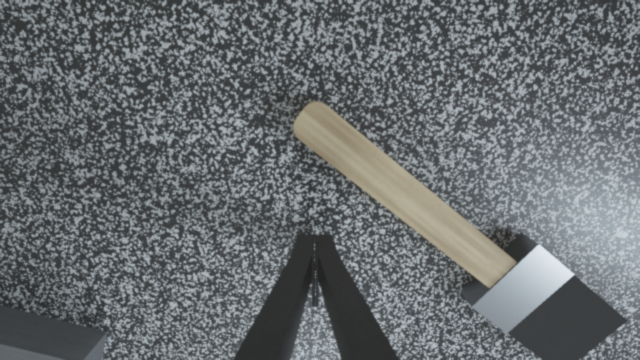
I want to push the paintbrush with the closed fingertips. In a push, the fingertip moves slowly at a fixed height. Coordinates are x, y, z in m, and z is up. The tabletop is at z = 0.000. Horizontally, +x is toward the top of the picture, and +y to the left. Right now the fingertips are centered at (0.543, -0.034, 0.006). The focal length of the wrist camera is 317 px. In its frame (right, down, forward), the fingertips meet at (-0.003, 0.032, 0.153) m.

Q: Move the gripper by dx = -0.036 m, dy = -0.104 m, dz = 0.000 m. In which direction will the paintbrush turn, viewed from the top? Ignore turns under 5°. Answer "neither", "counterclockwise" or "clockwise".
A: counterclockwise
